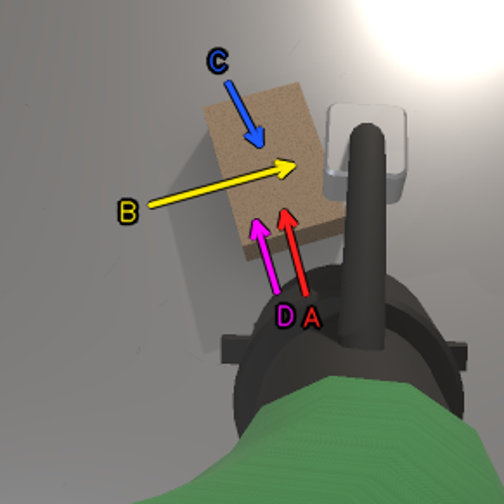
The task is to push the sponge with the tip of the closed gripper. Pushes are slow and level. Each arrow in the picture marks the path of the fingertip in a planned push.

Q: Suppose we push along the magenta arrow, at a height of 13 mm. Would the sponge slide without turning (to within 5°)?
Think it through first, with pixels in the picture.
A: The push goes from (277, 292) to (256, 222).
In the picture, it goes mostly up.
The center of mass is at (273, 169).
The push's line passes left of the center of mass.
Pushing up, left of the center of mass, turns it clockwise.
Answer: No
